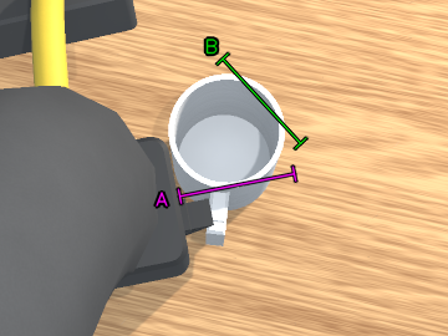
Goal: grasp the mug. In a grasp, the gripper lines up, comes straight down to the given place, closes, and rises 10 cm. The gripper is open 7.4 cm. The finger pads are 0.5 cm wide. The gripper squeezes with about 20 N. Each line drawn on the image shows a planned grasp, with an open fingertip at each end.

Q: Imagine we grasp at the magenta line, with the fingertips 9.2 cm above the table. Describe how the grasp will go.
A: It slips out as the fingers close.
